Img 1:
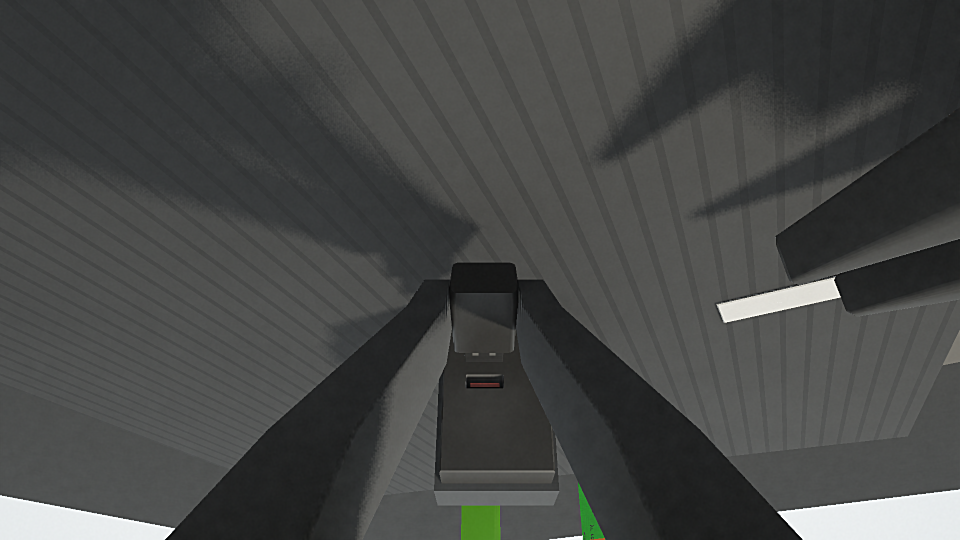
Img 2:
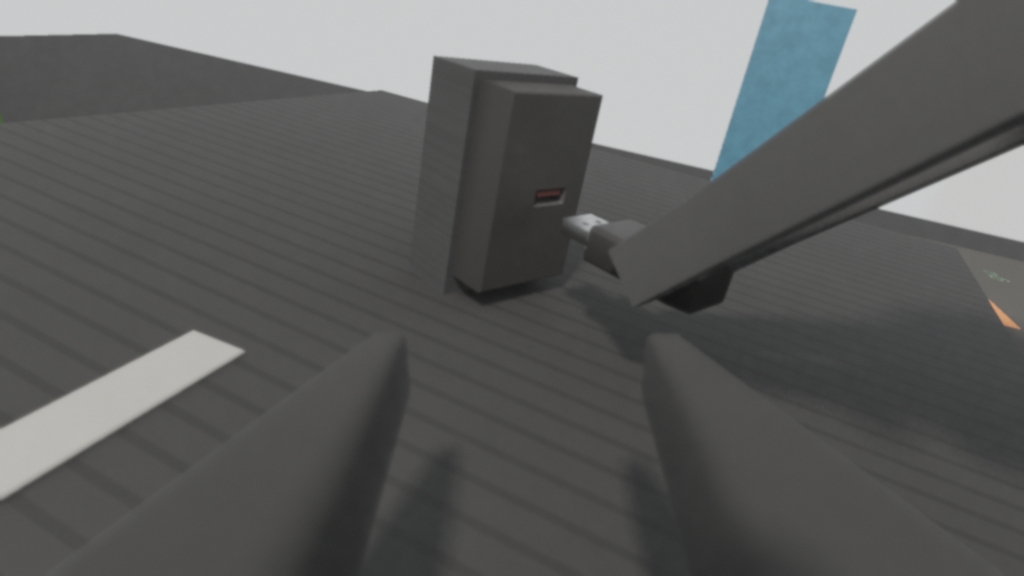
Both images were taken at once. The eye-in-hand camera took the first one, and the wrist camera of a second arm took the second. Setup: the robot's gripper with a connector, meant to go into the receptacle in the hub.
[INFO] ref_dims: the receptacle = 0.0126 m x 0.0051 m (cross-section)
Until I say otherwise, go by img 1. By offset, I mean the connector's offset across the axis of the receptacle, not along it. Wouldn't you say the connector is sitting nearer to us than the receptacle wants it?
No
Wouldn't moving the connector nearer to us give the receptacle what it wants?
Yes
